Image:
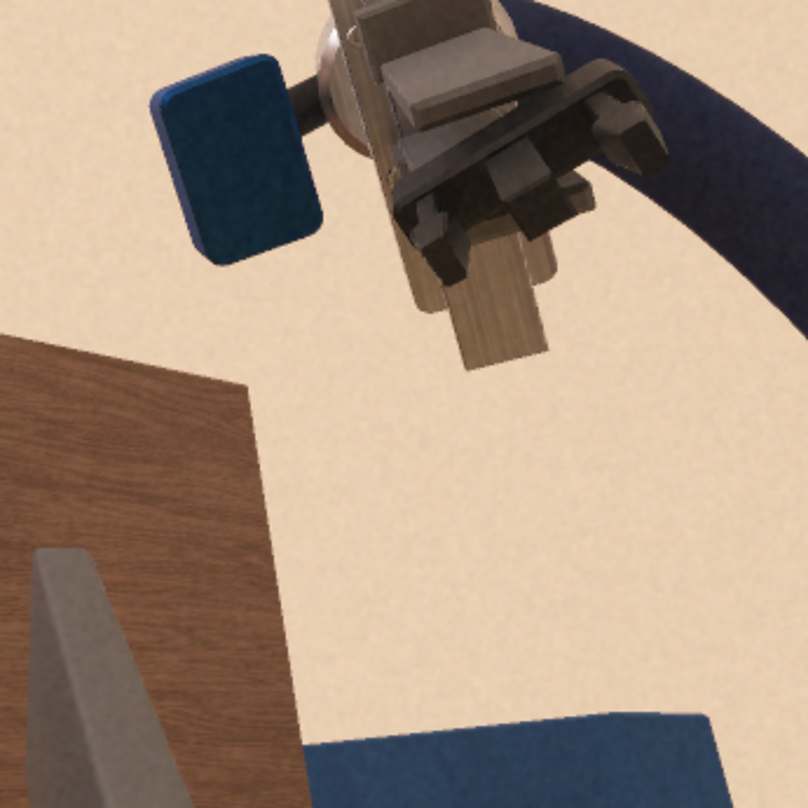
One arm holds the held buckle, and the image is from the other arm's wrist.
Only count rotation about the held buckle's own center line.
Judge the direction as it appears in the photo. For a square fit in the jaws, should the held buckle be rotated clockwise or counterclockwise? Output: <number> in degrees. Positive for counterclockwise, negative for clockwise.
-16.2
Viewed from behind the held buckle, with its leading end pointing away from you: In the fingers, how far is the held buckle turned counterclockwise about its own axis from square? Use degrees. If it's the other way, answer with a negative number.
-16.2
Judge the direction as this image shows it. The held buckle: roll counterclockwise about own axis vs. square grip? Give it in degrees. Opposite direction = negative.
16.2
